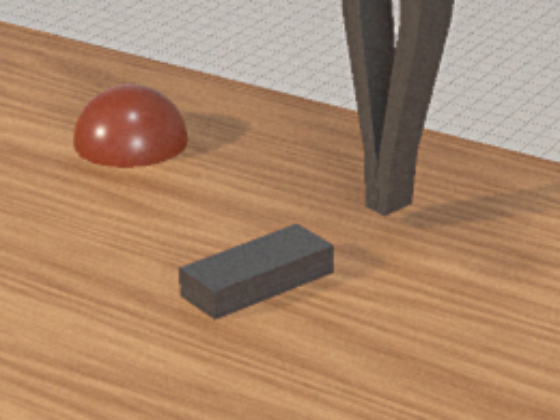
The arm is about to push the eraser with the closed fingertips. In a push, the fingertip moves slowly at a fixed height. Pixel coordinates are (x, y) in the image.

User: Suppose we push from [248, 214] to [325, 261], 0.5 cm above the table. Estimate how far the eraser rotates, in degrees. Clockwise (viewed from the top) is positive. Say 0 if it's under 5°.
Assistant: 39

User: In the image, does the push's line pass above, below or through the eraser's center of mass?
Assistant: Above it

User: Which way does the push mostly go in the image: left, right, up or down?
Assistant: right
